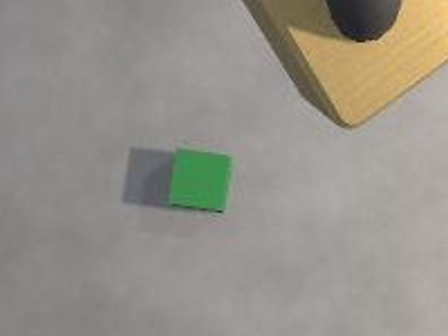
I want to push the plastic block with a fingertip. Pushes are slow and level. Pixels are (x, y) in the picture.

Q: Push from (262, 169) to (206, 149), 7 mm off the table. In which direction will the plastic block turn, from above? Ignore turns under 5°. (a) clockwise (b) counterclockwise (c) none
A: b
